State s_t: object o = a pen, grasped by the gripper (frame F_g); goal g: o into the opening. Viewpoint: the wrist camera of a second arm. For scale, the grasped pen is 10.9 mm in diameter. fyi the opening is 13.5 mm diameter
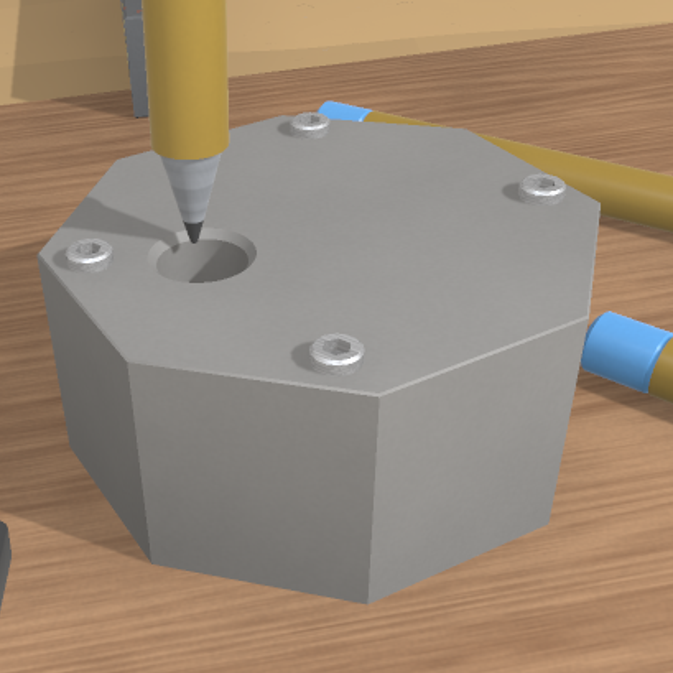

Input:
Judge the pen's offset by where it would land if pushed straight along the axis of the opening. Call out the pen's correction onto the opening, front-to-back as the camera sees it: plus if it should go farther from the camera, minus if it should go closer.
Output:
-3.7 mm
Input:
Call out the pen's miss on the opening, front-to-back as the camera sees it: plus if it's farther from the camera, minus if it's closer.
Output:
+3.7 mm
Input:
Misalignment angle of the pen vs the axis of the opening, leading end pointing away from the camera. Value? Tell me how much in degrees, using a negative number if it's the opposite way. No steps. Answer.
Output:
-1
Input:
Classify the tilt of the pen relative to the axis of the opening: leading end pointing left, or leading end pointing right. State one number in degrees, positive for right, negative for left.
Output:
-1
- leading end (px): x=194, y=241
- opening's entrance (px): x=201, y=254
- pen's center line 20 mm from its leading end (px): x=188, y=108
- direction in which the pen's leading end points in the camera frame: [0.03, 0.77, 0.63]
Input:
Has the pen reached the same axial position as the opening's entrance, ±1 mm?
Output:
yes
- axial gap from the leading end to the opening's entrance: 0.2 mm
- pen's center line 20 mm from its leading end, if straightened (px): x=185, y=109
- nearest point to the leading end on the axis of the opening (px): x=201, y=253
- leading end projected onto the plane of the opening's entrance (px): x=194, y=242
